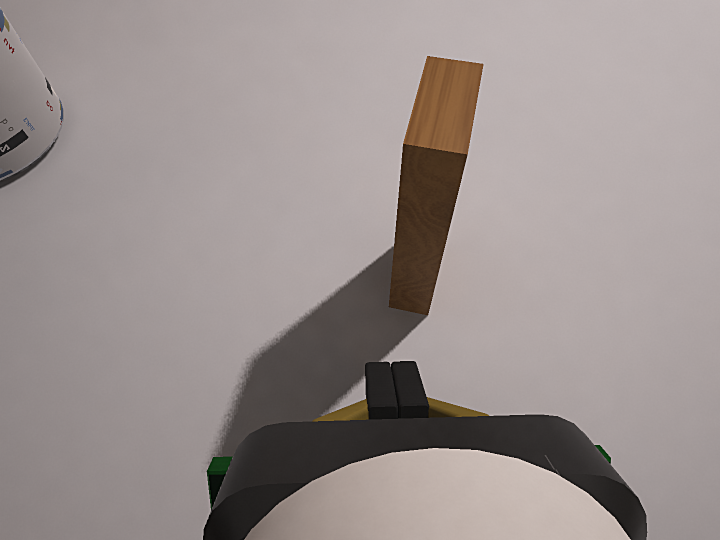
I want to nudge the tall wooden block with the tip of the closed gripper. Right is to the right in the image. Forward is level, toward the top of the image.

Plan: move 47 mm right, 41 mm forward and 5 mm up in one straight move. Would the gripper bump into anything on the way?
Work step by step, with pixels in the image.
Path of the gripper's tip: (391, 389) to (519, 271)
Height above the table: 11 mm to 17 mm
Nothing is in the way.
Answer: No

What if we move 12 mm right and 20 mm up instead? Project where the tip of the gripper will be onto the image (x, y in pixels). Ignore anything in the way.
(436, 367)
